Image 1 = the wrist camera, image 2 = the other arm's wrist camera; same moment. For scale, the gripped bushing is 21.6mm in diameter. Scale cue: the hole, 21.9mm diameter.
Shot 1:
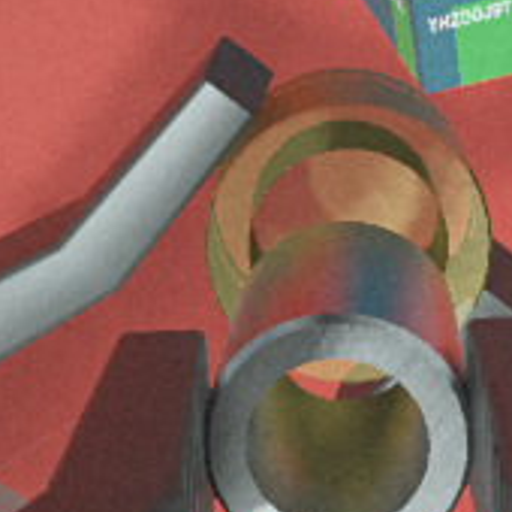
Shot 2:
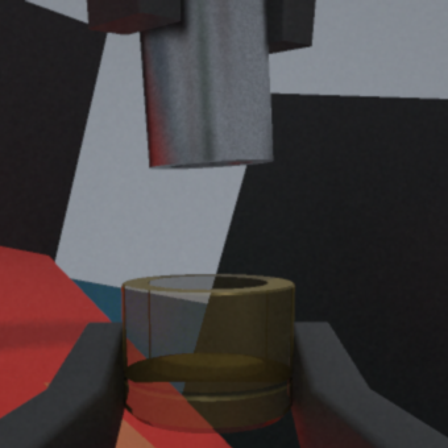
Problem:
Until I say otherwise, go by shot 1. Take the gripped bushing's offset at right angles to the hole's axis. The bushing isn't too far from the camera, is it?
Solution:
Yes, it is.
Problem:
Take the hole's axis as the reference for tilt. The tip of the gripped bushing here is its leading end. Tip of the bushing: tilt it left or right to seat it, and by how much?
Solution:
Left by 3°
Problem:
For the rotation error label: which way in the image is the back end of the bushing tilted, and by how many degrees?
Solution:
Left, 3°
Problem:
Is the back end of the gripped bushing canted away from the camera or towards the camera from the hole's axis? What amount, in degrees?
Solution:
2 deg towards
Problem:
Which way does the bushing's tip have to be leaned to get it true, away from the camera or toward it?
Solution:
Toward
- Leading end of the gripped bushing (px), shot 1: (345, 329)
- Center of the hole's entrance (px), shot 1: (348, 248)
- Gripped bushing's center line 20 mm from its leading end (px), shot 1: (340, 399)
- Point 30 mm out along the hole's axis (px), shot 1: (358, 341)
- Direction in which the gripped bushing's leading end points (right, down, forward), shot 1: [0.03, -0.31, 0.95]
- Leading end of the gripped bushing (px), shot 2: (211, 164)
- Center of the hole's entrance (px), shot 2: (208, 282)
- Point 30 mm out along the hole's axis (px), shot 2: (208, 110)
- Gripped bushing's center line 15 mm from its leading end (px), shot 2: (205, 74)
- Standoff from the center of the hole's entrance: 20.7 mm
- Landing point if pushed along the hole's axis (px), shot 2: (211, 283)
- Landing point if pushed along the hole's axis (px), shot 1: (340, 266)
